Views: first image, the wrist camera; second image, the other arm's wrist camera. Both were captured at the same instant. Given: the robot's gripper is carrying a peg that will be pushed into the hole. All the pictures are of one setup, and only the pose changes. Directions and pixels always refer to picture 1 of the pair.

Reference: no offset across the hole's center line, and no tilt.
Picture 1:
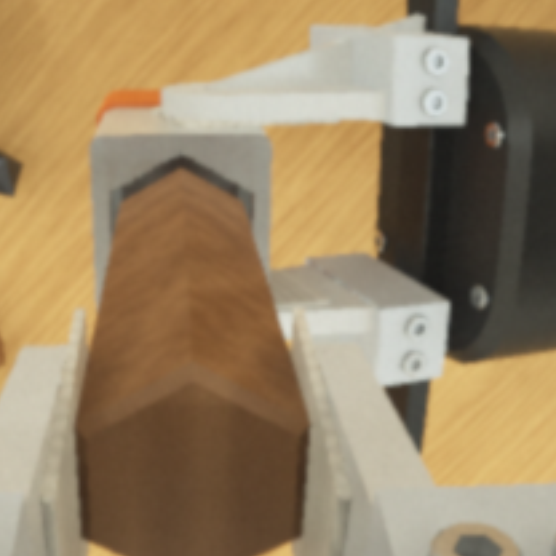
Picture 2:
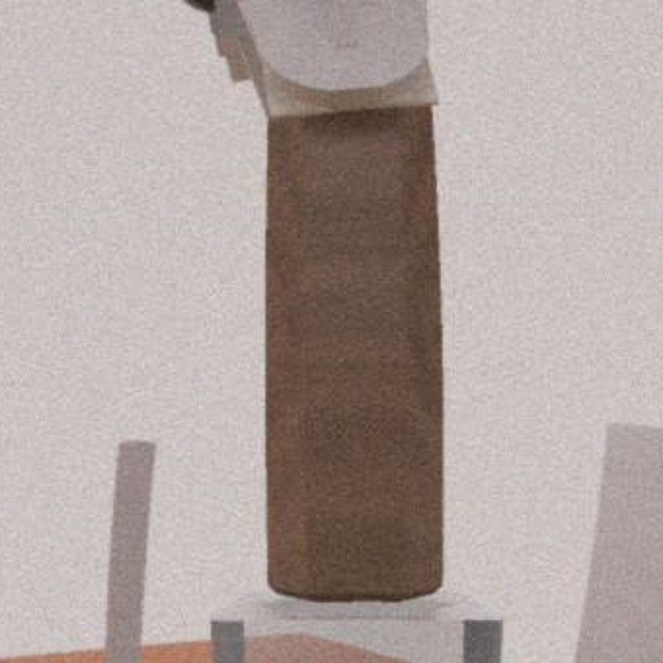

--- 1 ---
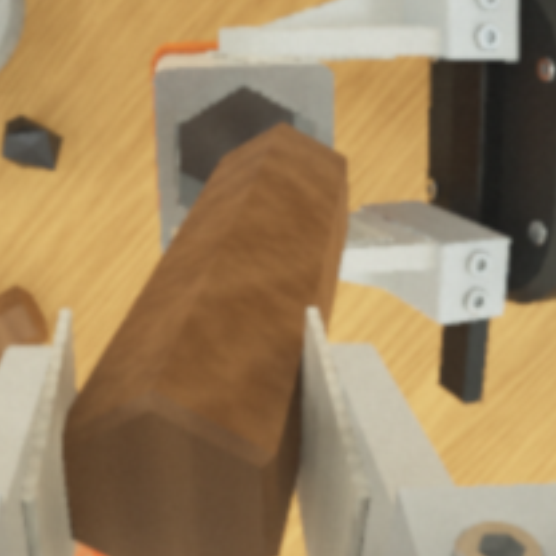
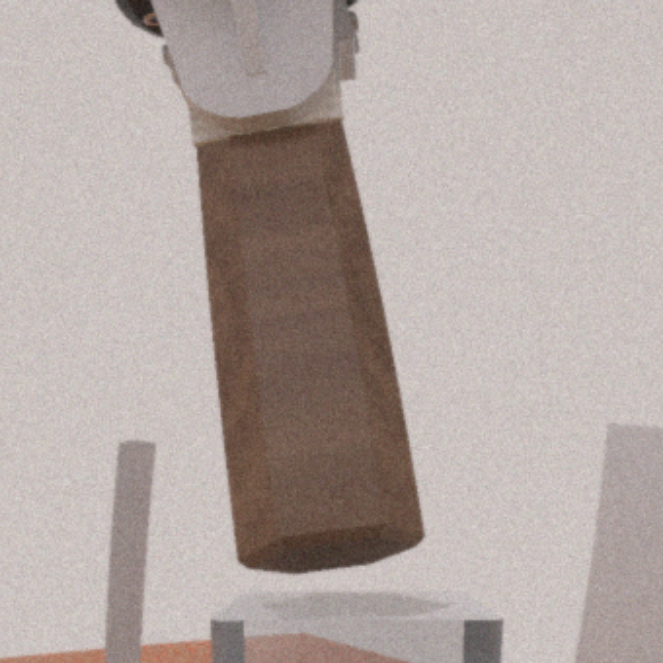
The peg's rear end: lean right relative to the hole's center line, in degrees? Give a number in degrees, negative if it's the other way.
-13
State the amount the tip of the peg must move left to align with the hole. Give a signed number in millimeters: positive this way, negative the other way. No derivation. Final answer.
7
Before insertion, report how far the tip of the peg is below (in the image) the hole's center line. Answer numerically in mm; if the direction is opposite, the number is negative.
3

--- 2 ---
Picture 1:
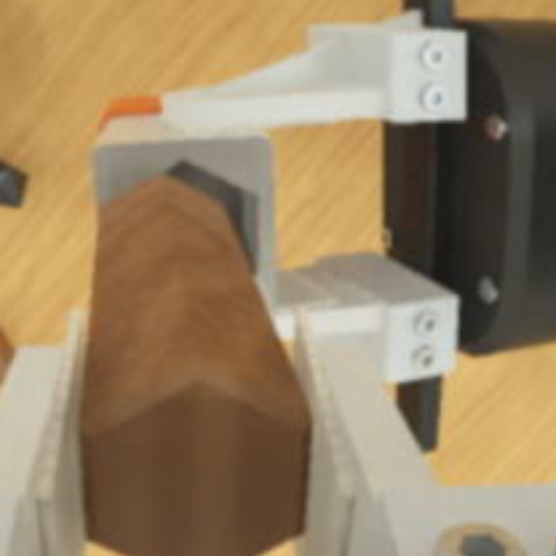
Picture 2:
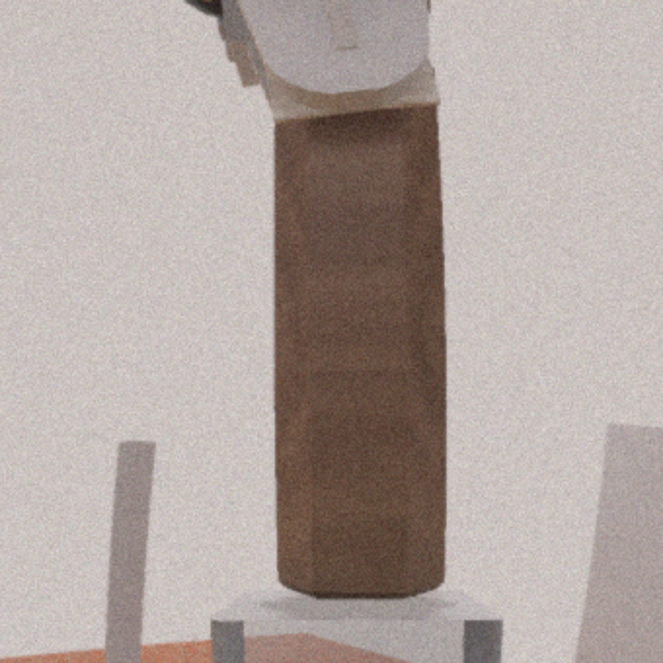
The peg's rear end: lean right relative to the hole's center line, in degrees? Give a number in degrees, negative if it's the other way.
3
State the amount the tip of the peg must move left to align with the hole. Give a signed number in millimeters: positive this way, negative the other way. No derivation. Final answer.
-5
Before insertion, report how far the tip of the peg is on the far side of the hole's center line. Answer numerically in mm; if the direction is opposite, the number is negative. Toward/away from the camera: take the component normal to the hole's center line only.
-1

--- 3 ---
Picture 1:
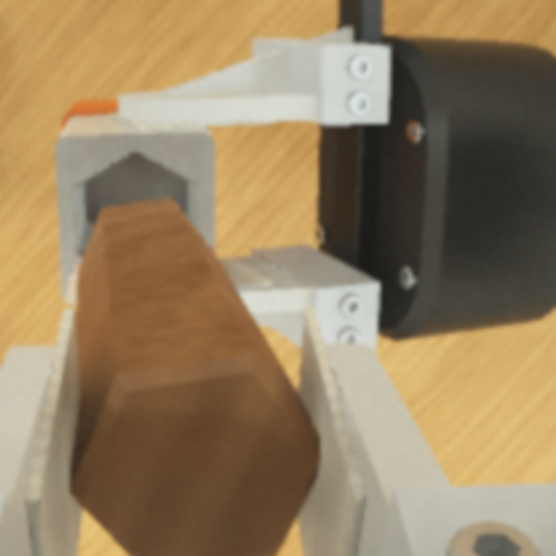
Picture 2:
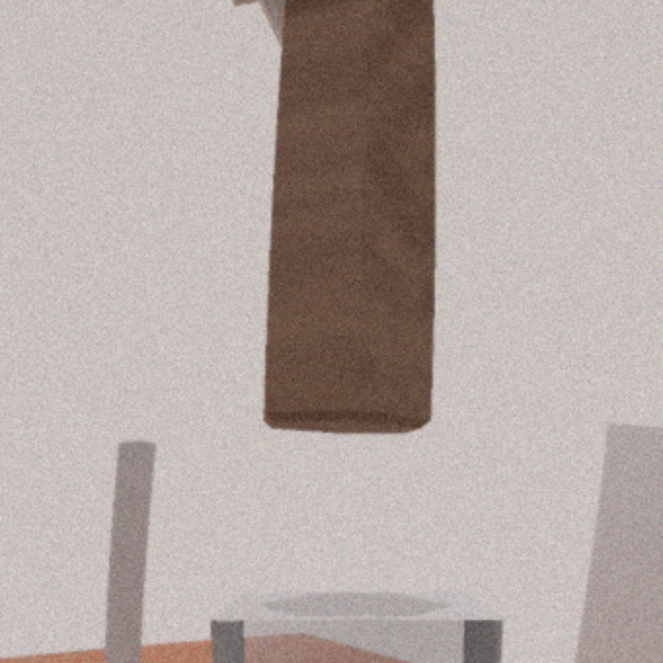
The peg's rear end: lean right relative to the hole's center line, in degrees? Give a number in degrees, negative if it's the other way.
3
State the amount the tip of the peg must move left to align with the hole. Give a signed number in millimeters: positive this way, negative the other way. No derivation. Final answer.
1
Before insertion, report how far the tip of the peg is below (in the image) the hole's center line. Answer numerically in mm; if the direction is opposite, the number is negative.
2

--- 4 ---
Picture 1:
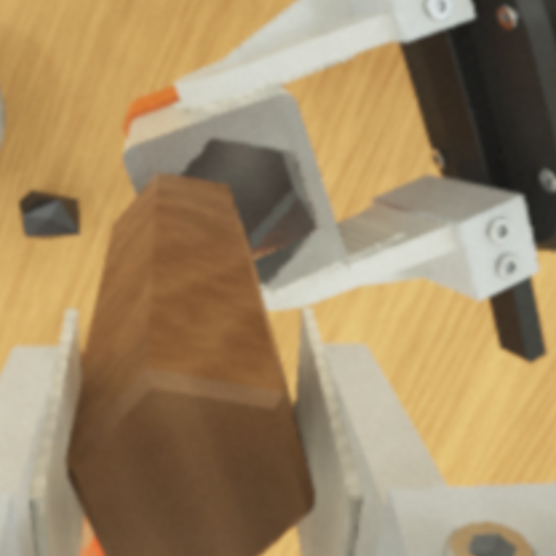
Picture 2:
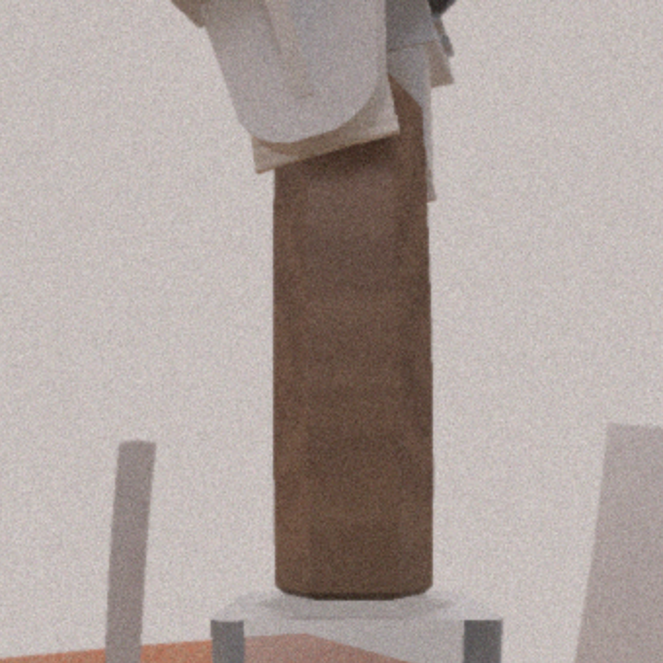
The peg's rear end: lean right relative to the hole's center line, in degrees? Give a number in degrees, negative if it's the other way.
0
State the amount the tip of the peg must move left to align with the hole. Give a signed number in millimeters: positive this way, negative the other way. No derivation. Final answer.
-11
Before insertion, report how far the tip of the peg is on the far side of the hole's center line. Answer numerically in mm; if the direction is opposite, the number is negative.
2
